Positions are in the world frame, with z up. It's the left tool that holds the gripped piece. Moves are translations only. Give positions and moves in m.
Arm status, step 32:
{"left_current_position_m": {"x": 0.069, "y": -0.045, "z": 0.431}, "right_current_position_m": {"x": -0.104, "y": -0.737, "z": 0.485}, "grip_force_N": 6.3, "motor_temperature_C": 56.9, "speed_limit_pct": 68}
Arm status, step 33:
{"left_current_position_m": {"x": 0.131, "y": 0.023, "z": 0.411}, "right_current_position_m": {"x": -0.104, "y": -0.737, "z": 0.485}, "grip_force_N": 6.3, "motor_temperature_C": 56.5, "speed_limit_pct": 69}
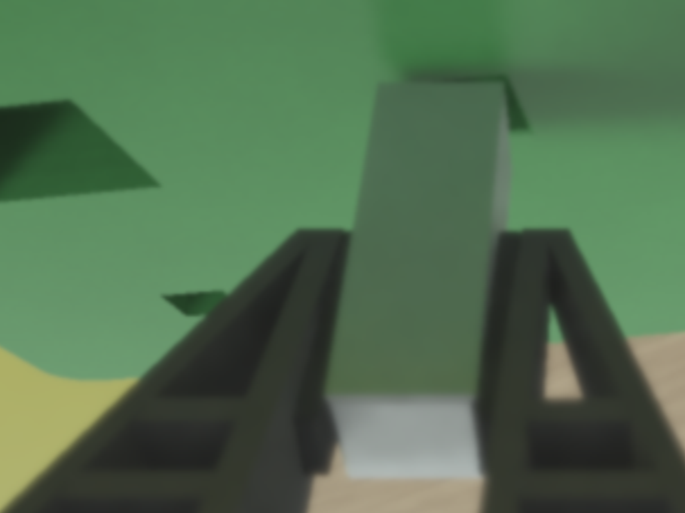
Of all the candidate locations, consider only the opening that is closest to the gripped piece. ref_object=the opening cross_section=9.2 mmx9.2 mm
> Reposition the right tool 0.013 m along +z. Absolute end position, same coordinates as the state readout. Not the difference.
{"x": -0.104, "y": -0.737, "z": 0.498}
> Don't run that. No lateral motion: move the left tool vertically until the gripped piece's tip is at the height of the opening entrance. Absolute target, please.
{"x": 0.131, "y": 0.023, "z": 0.408}
